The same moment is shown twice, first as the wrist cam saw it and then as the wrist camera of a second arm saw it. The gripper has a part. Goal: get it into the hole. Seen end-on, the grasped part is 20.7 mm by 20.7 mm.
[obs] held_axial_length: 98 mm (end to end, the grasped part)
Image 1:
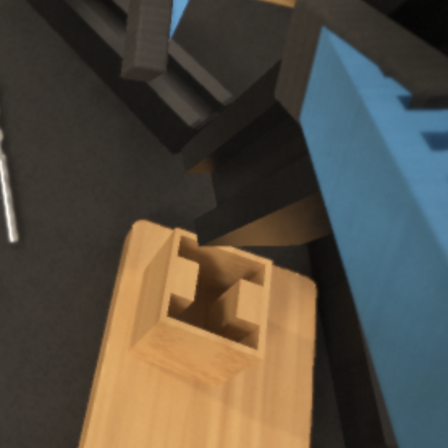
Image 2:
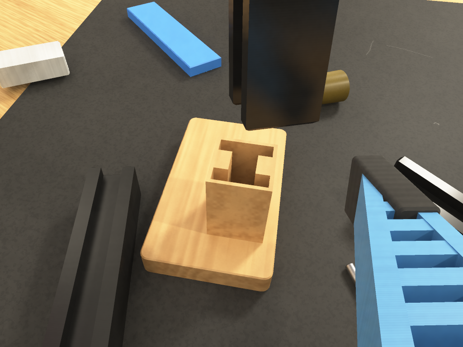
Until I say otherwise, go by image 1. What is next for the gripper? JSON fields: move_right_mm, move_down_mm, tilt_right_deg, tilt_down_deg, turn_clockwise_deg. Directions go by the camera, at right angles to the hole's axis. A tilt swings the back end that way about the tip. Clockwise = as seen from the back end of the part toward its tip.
{"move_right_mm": 4.1, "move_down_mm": 10.2, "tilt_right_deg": 0, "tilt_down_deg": -11, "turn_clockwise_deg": 22}

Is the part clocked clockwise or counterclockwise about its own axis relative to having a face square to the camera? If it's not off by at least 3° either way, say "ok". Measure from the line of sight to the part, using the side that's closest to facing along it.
Clockwise
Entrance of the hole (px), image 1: (217, 289)
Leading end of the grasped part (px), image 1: (235, 196)
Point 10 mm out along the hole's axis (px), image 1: (231, 277)
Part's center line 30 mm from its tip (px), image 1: (301, 158)
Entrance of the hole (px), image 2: (243, 162)
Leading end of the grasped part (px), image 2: (271, 111)
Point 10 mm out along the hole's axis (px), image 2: (245, 142)
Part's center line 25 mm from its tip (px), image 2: (277, 22)
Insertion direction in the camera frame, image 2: [-0.03, 0.67, 0.74]
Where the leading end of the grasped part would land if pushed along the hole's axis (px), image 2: (260, 181)
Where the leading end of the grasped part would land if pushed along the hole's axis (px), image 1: (191, 247)
